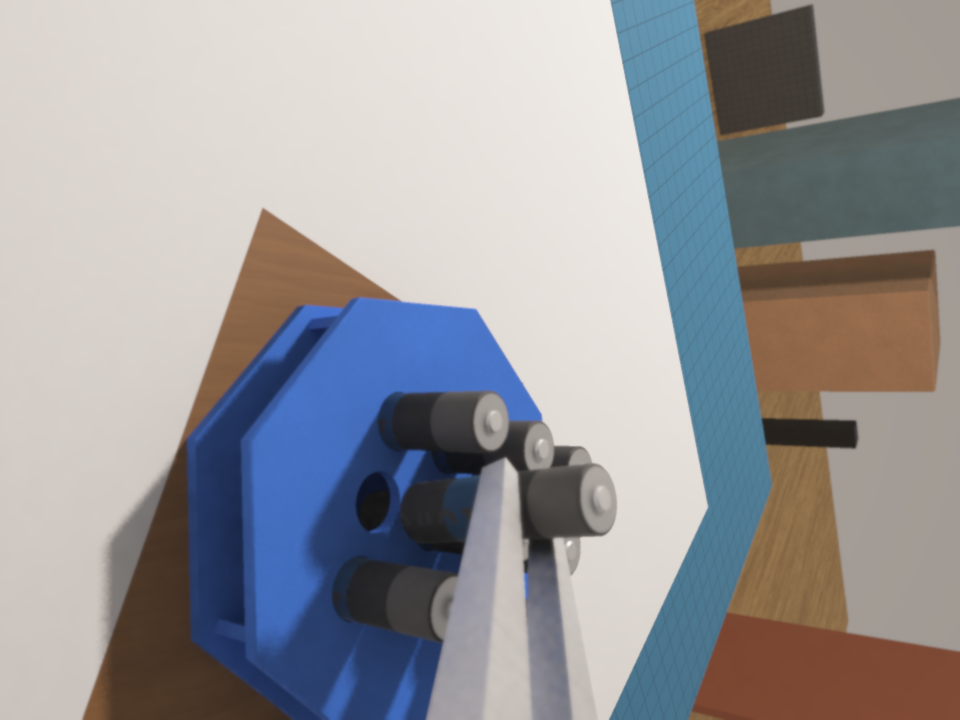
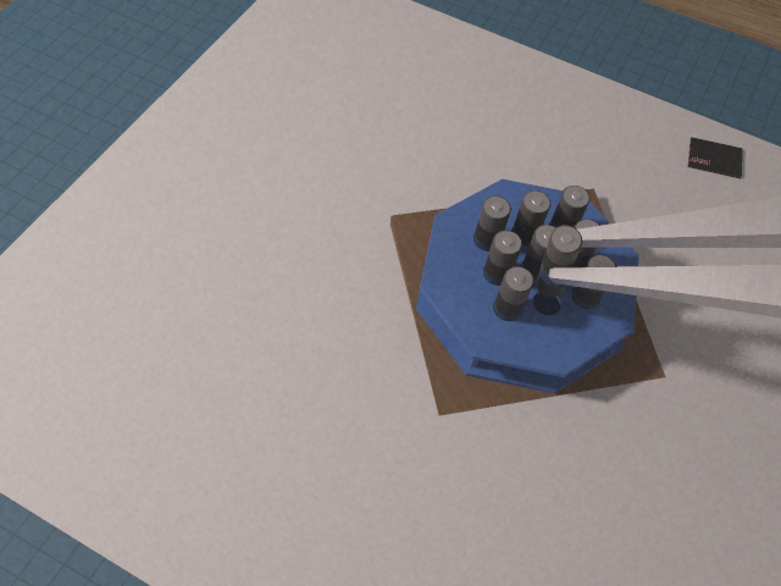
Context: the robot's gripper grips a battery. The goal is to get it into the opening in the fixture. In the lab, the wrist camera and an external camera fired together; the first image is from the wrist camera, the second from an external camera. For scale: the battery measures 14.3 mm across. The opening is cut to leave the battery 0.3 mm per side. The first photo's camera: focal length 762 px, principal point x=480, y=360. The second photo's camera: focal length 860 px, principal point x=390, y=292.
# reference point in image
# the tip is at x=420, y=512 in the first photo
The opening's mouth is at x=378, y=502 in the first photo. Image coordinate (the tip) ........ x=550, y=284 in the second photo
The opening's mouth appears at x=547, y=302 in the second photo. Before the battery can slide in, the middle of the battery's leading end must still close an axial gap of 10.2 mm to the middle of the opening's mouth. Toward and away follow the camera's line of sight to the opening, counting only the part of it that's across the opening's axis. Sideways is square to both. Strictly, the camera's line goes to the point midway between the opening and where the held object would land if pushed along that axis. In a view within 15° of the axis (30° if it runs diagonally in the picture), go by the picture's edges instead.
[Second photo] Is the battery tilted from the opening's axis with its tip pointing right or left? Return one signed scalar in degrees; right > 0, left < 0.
2
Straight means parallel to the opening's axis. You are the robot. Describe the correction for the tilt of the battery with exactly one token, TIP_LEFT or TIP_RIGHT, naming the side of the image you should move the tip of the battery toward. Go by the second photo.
TIP_LEFT
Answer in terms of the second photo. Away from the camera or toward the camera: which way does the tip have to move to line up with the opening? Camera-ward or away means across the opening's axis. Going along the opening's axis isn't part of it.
toward
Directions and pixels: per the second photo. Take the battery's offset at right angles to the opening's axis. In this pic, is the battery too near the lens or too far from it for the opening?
Too far
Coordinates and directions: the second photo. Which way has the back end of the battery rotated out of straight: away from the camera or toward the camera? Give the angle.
Toward the camera, 8°
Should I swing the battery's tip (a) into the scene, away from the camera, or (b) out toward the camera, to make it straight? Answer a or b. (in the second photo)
b
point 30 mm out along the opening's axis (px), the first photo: x=474, y=511
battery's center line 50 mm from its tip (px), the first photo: x=599, y=499
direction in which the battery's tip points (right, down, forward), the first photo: [-0.75, 0.18, 0.63]
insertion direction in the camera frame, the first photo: [-0.78, 0.05, 0.62]
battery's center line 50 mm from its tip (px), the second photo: x=566, y=239
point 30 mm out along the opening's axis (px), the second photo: x=561, y=272
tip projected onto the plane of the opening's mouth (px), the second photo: x=545, y=294
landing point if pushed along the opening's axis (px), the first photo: x=390, y=509
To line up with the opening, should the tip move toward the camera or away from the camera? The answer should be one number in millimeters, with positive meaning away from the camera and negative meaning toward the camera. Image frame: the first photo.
-4.4
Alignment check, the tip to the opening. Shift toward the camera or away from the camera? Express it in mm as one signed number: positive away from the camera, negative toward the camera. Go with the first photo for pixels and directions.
-4.4
